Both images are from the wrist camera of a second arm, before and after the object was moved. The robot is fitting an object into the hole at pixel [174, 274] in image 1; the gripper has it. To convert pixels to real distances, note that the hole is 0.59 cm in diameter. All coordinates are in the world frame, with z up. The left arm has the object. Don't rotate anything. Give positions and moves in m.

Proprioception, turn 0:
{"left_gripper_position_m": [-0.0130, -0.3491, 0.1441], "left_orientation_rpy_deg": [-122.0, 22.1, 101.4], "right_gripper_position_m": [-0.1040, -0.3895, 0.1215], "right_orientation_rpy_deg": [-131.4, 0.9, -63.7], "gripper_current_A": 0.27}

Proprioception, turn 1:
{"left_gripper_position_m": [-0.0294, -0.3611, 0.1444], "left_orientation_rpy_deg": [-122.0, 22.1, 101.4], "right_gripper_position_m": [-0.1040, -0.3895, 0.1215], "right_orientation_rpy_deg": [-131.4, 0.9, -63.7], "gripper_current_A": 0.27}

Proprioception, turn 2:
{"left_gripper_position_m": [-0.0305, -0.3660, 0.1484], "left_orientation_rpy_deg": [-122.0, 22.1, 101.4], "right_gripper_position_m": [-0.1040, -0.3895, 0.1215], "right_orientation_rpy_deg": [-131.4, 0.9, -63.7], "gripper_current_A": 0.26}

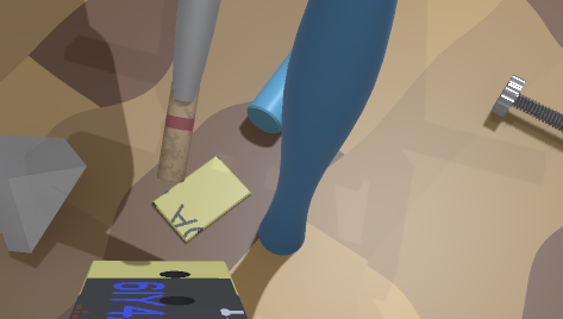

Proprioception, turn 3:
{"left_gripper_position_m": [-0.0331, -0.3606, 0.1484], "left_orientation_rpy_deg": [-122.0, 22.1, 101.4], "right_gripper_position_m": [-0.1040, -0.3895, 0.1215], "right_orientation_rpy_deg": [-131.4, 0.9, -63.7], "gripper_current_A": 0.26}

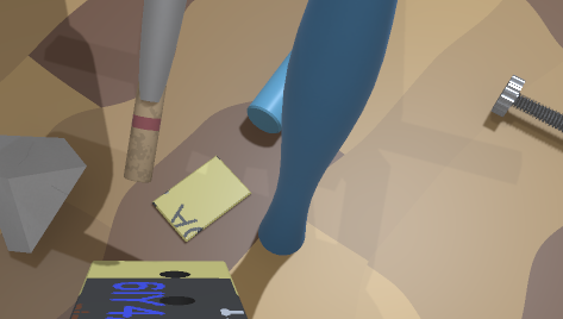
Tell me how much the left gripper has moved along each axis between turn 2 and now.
[-0.0026, 0.0054, 0.0000]

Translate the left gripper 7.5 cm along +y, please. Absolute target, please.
[-0.0331, -0.2856, 0.1484]
